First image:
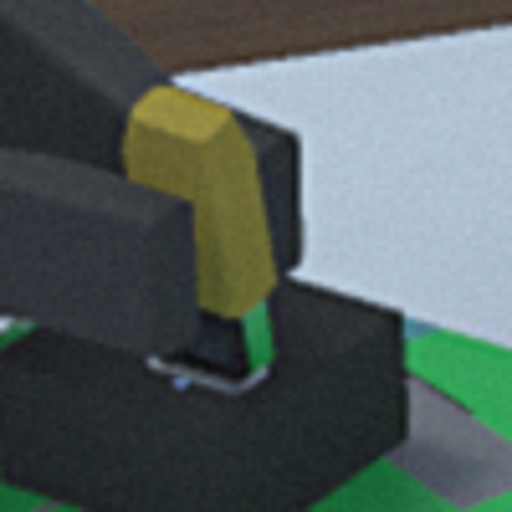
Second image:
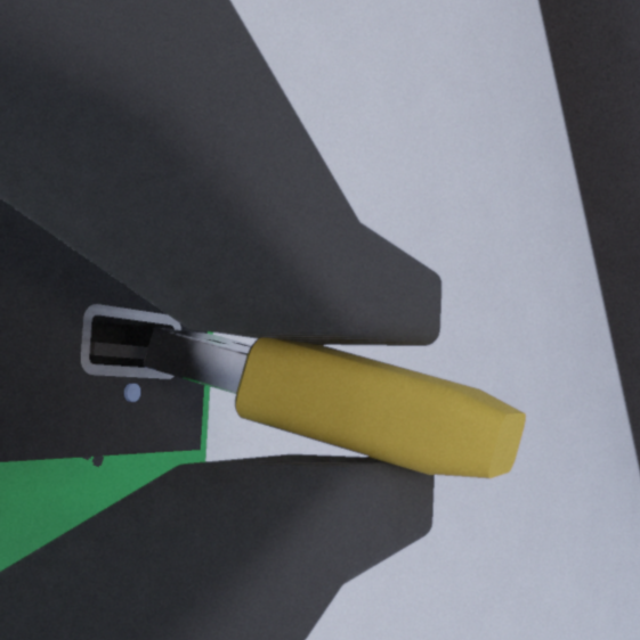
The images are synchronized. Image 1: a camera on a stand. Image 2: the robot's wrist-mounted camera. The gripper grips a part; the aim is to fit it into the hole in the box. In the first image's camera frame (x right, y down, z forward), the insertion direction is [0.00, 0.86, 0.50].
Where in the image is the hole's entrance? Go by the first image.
[208, 366]
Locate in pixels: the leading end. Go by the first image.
[226, 352]
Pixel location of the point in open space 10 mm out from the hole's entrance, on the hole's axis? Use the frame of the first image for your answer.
[202, 296]
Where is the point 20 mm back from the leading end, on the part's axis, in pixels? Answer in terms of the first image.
[204, 234]
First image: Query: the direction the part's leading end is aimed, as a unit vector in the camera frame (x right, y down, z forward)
[0.05, 0.71, 0.70]
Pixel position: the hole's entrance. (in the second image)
[134, 343]
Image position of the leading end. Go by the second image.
[180, 349]
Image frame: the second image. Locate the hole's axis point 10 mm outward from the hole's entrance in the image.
[212, 344]
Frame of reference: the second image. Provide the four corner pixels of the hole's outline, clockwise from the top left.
[91, 313], [174, 325], [171, 369], [88, 364]
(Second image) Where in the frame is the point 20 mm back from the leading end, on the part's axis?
[339, 395]
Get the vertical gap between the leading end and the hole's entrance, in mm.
3
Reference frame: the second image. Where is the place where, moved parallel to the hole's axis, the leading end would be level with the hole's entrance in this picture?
[155, 349]
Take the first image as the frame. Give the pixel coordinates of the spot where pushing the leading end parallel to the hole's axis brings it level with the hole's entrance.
[227, 375]
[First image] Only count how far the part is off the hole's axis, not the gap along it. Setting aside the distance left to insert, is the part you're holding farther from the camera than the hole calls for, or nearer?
Nearer
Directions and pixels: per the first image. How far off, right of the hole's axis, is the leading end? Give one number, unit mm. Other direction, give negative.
+2
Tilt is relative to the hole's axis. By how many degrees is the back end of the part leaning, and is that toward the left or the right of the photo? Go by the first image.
4.8°, toward the left.
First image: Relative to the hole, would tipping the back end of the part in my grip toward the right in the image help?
Yes
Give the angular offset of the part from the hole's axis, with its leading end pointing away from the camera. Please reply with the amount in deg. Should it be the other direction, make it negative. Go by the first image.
+13.9
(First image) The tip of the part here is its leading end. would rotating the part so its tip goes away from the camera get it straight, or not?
no
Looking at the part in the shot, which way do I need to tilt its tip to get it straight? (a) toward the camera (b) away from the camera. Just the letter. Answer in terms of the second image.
b
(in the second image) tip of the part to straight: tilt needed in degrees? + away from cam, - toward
+4.3°
